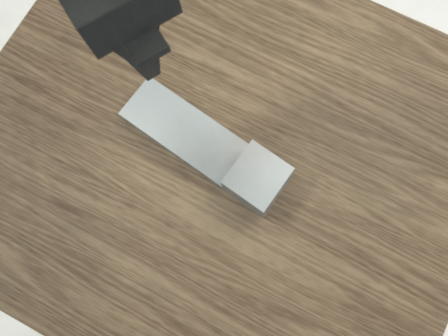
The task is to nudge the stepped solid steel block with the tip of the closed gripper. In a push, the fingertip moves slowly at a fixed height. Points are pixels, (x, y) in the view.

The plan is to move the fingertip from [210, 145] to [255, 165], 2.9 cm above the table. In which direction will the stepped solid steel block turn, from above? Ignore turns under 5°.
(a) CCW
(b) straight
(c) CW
b
